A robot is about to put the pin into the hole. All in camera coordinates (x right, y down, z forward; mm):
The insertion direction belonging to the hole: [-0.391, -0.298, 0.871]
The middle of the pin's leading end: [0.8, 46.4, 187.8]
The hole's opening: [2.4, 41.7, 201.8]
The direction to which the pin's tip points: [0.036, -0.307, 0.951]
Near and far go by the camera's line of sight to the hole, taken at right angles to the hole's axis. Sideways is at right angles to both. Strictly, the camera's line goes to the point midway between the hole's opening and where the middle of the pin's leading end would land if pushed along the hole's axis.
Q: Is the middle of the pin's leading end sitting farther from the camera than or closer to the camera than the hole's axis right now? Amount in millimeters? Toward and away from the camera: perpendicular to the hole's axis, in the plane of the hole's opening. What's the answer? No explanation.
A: 4 mm closer

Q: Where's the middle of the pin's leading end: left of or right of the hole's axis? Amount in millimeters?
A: 6 mm left

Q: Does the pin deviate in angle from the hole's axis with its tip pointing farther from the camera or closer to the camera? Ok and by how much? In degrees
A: 15.2° farther

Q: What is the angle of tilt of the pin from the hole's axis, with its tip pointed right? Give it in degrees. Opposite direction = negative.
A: 20.2
